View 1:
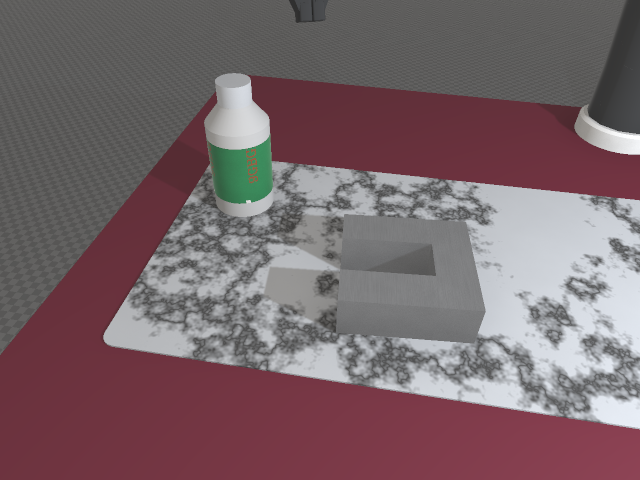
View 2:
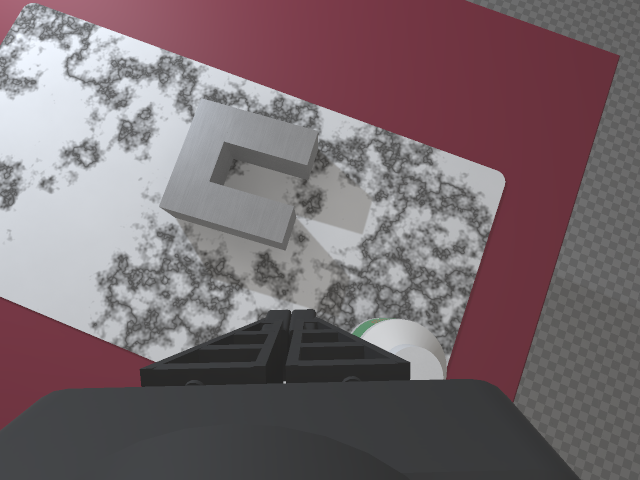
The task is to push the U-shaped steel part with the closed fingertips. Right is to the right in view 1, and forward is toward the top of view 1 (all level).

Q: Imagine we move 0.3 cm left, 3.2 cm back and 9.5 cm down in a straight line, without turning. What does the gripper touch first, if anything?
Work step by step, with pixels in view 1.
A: Path of the gripper's tip: (310, 21) to (304, 160)
Height above the table: 16.5 cm to 7.0 cm
Nothing is in the way.
Answer: Nothing
